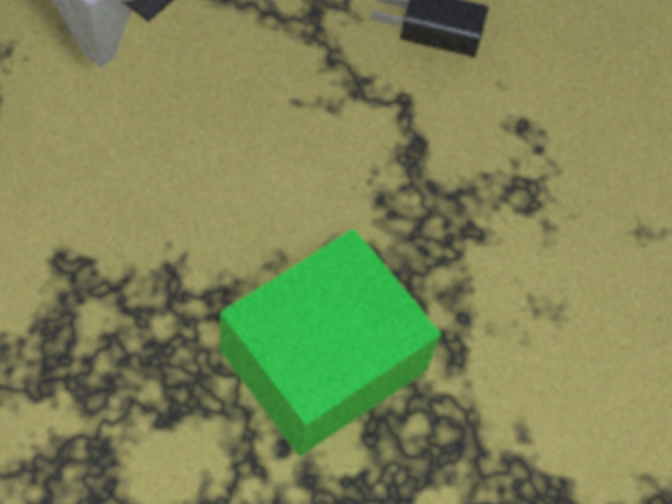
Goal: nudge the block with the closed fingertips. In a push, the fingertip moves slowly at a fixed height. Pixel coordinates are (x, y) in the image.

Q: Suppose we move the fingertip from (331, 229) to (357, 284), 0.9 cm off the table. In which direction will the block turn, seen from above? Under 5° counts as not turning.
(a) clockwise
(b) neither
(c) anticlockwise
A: a
